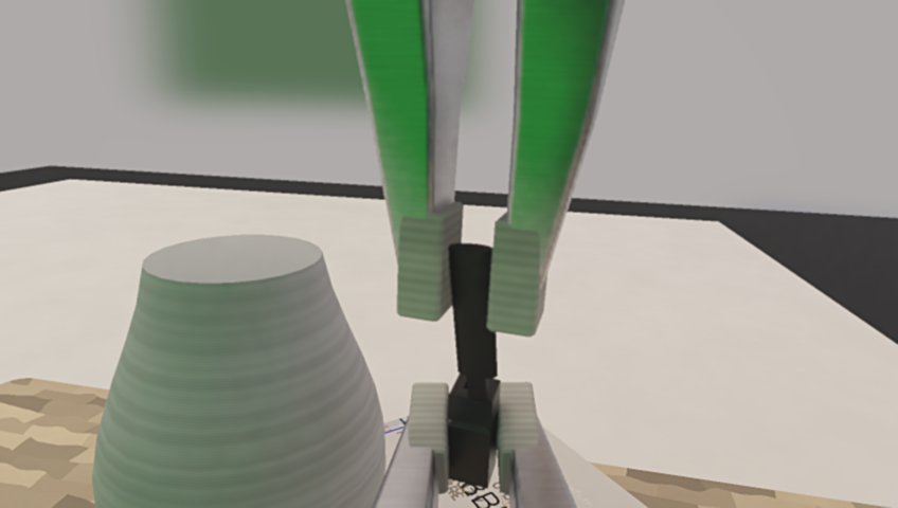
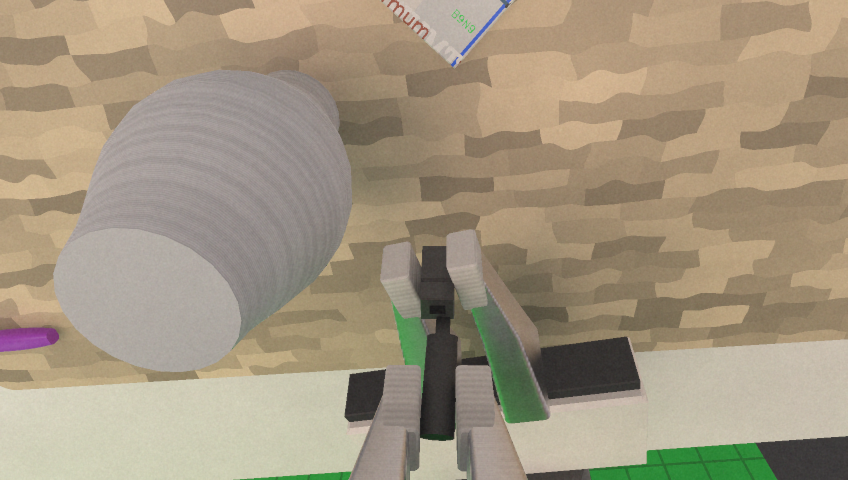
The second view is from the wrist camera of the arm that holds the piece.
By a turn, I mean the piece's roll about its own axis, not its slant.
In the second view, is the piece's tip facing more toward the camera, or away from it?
away
